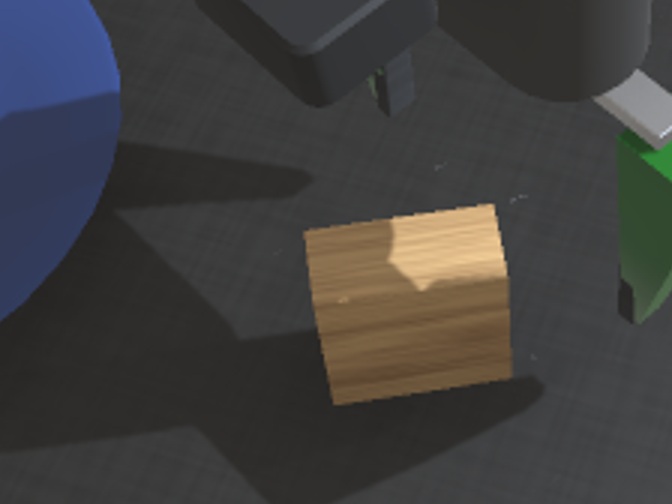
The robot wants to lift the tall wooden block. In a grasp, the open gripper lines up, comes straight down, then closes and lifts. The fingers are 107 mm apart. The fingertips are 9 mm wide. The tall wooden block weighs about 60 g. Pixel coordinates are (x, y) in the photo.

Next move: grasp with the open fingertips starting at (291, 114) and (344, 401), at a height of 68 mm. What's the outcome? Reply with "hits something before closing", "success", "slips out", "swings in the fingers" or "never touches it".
never touches it
